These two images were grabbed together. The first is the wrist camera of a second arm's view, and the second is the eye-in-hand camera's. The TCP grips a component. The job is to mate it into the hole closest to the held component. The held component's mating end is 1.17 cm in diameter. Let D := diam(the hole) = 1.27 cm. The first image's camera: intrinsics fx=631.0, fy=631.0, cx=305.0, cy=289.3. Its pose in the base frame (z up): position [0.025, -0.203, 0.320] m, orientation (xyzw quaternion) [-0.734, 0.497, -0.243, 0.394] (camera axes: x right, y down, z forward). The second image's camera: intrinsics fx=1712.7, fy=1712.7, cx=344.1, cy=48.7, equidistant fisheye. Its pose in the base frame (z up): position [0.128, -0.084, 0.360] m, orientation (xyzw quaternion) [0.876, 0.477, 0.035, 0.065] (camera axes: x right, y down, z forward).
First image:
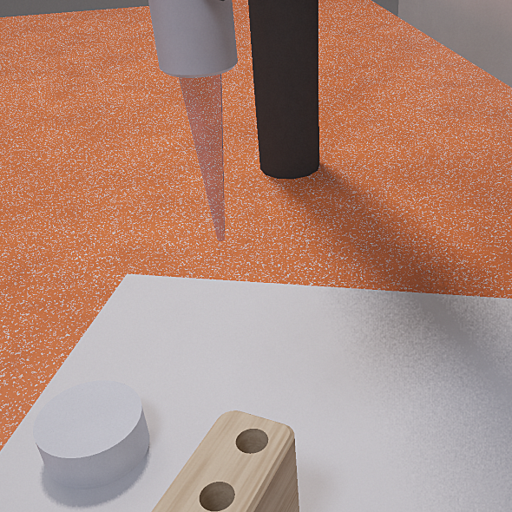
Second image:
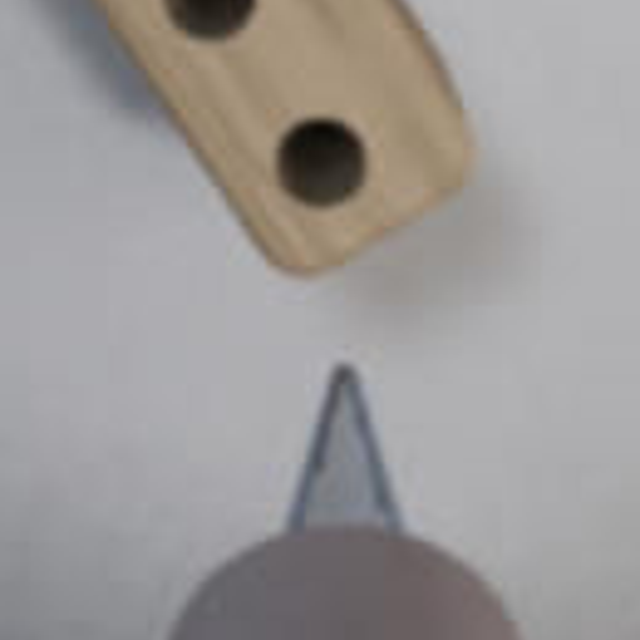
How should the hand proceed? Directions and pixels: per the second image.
Move the component 3 mm left and 1 mm toward the bottom of the picture. Then push it straight in.
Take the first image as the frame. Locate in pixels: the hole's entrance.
[252, 440]
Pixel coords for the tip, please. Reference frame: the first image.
[221, 239]
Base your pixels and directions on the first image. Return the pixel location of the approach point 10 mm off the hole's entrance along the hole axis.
[249, 422]
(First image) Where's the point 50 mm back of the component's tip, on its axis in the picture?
[200, 75]
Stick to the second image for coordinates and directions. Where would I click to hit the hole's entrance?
[321, 163]
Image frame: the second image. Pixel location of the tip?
[344, 376]
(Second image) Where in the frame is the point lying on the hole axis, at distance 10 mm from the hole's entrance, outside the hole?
[320, 179]
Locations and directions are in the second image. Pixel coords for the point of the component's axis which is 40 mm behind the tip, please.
[344, 584]
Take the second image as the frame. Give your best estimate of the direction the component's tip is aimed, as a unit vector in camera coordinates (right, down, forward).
[0.00, -0.15, 0.99]
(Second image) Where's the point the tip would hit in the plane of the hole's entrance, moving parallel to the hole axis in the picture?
[344, 158]
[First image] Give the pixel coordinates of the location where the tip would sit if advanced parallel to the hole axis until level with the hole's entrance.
[246, 436]
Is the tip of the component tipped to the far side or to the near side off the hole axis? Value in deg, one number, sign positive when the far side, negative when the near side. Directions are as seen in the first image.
0
